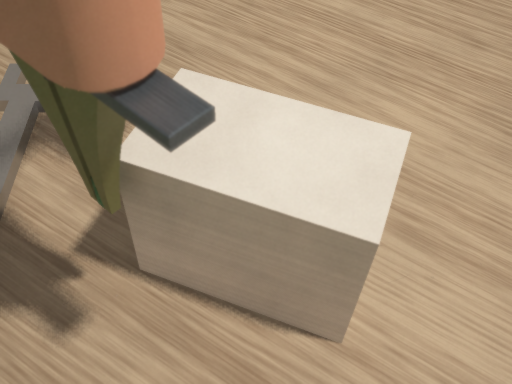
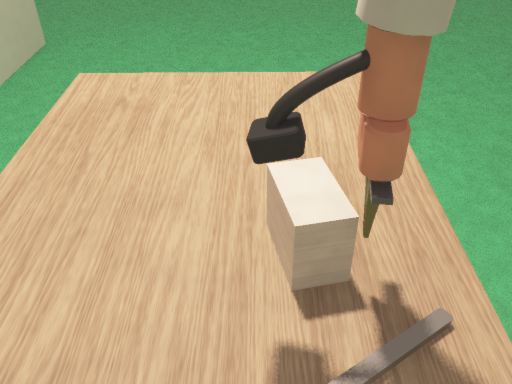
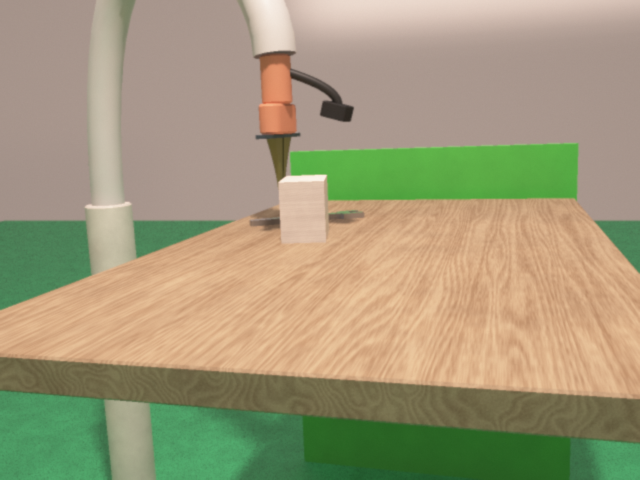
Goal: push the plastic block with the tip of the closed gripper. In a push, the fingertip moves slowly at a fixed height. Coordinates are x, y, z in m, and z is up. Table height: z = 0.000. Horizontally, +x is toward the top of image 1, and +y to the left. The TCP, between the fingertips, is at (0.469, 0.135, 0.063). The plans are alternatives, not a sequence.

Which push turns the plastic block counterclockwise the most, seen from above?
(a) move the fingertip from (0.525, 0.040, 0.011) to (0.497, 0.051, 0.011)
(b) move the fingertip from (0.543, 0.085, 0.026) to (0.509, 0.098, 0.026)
(b)

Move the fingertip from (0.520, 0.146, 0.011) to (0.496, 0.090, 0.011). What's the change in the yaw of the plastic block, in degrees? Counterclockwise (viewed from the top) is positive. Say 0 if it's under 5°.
0

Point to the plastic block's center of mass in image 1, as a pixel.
(262, 207)

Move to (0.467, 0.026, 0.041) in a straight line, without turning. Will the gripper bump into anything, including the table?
Yes.

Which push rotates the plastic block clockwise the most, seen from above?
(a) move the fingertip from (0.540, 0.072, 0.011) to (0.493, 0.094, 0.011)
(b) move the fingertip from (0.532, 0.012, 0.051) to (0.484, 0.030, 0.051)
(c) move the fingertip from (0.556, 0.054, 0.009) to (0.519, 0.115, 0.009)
(b)

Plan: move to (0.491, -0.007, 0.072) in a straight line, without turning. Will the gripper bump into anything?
Yes.
